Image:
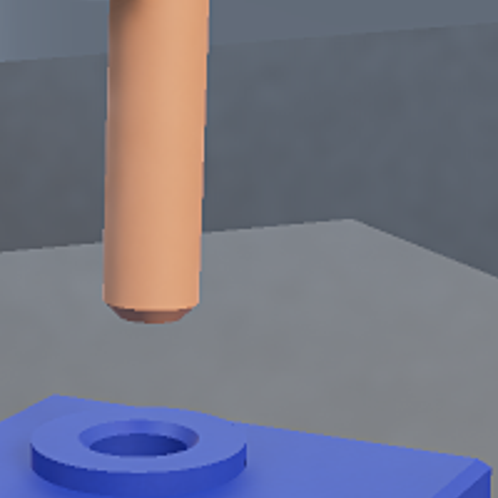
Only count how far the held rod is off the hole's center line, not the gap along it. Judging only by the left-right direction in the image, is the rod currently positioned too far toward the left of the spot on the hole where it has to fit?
No
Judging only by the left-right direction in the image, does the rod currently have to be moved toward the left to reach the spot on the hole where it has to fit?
Yes
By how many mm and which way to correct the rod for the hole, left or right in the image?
1.2 mm left
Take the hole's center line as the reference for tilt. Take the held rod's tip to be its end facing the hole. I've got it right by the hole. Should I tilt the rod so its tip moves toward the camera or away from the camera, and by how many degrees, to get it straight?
Tip away from the camera, 3°
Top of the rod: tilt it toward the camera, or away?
Toward
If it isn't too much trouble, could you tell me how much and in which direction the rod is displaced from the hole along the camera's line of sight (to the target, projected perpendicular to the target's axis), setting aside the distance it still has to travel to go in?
1.8 mm toward the camera
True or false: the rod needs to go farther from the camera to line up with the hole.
True
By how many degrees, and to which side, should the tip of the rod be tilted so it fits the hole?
2° to the right
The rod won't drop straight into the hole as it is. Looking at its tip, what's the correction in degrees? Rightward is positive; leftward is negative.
+2°
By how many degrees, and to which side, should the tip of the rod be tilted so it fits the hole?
2° to the right
